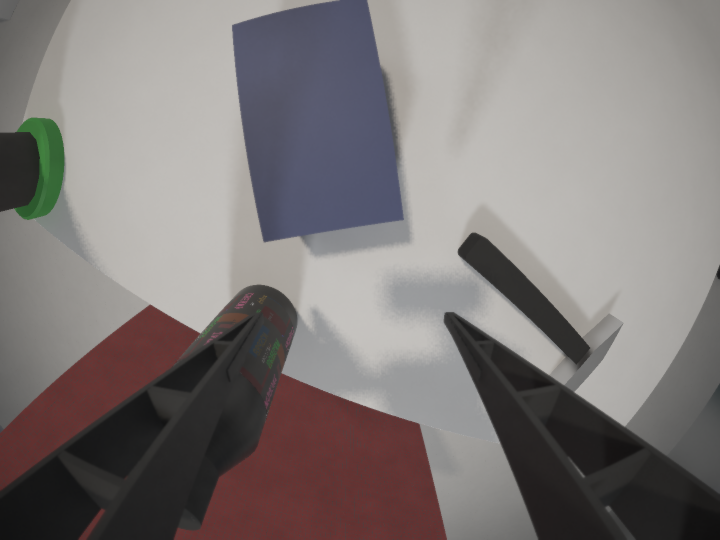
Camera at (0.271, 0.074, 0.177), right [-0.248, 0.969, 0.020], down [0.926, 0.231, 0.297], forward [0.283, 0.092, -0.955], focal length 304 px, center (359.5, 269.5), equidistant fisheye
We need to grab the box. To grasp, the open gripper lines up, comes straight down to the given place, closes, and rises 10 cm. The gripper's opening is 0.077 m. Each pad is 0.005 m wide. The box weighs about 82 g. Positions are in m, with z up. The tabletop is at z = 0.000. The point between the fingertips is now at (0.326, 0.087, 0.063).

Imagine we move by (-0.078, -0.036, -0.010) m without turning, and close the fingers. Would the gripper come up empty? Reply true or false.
false

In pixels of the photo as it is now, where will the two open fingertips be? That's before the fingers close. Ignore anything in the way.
(224, 120) and (410, 113)

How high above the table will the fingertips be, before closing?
0.054 m

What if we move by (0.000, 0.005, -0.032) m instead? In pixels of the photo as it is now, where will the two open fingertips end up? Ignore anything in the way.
(290, 293) and (436, 292)

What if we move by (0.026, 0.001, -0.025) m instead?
(272, 339) and (416, 339)

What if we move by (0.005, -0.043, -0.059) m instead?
(224, 266) and (346, 265)

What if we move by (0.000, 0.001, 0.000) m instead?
(265, 317) and (445, 317)

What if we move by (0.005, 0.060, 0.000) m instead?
(396, 356) and (542, 345)

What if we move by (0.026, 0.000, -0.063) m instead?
(285, 310) and (404, 310)

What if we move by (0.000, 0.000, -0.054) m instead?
(288, 277) and (419, 277)

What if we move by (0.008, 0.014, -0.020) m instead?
(298, 321) and (452, 319)
